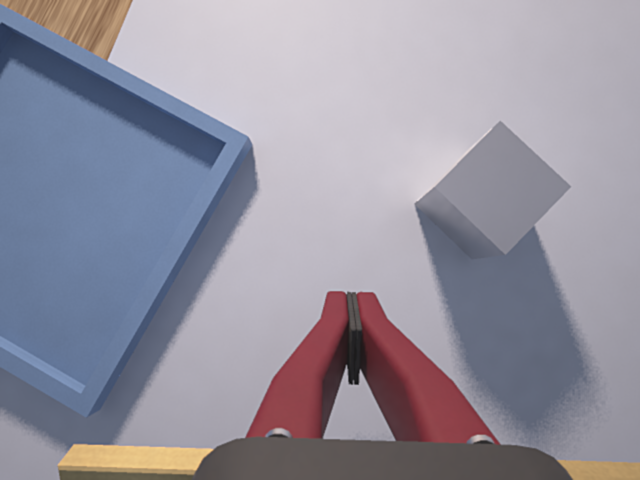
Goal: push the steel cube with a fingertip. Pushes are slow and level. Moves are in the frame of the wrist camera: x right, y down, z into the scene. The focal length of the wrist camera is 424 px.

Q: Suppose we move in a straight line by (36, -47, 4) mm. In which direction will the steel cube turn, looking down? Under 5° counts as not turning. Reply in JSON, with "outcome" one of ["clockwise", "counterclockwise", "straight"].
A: {"outcome": "clockwise"}
